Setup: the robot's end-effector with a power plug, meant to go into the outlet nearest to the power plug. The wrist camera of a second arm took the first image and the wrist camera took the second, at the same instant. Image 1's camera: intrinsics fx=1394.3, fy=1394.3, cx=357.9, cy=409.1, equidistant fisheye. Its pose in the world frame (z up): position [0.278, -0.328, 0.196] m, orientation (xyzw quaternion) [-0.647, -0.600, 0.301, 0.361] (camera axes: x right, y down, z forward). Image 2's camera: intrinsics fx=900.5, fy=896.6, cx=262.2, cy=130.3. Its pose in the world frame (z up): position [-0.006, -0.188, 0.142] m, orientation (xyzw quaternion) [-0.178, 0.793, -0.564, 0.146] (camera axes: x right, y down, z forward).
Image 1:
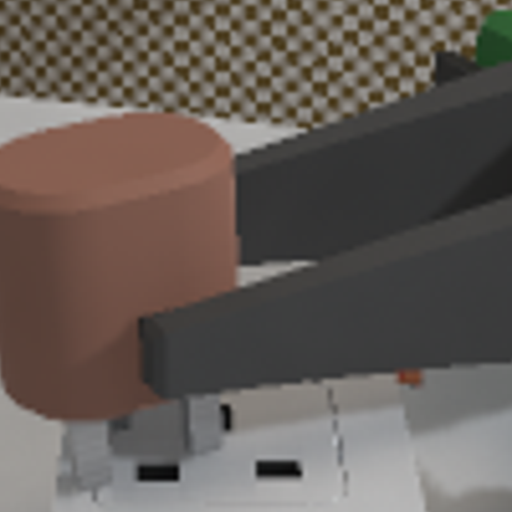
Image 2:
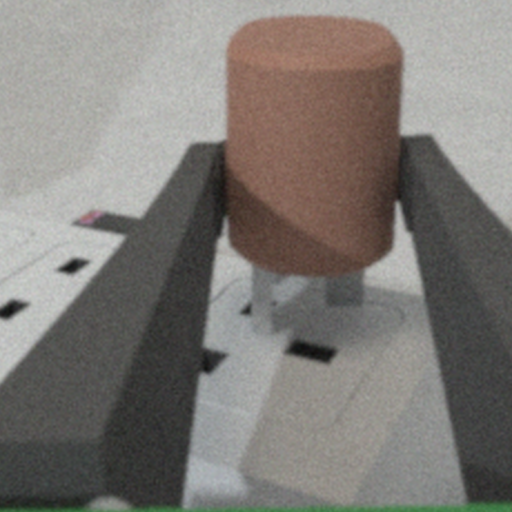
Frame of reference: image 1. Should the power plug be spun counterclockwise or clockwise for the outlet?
Clockwise
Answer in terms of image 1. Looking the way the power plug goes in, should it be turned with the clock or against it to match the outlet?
With it
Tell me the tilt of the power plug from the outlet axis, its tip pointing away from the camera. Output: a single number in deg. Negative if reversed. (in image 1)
-1
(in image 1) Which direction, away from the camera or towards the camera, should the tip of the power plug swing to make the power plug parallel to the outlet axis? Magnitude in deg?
1 degree away
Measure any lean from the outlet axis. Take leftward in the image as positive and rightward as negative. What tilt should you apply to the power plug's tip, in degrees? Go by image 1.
2°
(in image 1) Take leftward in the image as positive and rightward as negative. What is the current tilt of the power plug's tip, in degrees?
-2°
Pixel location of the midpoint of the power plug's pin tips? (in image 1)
(129, 441)
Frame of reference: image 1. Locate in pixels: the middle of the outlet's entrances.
(217, 440)
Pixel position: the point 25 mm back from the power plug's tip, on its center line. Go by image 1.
(117, 324)
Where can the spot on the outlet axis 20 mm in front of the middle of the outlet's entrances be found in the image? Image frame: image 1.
(216, 350)
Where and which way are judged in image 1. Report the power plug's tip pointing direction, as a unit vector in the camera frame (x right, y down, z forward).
[0.00, 0.84, 0.54]
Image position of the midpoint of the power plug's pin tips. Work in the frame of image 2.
(308, 301)
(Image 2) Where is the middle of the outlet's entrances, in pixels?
(276, 343)
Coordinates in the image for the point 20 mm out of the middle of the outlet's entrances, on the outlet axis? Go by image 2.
(273, 252)
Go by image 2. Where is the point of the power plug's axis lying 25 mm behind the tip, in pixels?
(310, 193)
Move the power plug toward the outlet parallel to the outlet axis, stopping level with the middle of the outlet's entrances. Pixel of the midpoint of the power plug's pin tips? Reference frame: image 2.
(308, 304)
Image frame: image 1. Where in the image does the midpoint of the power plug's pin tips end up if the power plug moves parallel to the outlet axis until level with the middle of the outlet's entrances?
(129, 443)
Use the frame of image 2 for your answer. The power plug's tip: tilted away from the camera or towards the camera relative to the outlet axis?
towards
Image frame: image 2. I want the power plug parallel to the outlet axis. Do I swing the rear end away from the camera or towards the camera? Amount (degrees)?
2 degrees towards
